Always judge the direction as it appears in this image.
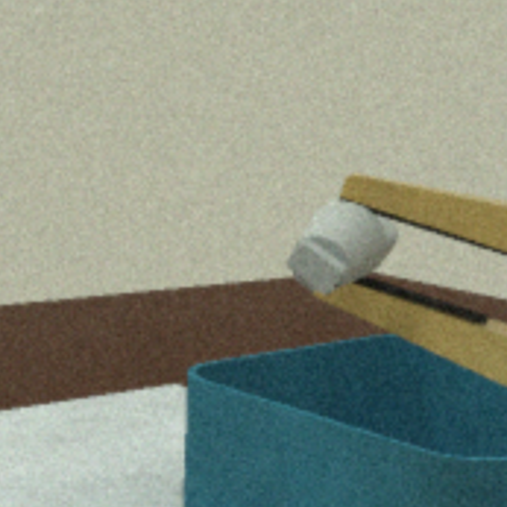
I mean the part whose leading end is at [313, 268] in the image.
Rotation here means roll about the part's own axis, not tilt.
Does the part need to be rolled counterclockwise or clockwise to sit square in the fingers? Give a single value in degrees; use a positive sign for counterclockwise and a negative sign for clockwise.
18
